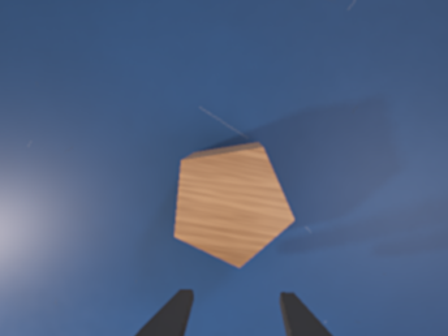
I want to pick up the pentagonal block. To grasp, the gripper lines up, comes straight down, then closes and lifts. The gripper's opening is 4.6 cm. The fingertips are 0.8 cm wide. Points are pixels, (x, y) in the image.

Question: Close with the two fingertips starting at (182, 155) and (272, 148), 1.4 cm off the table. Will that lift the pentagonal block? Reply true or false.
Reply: true
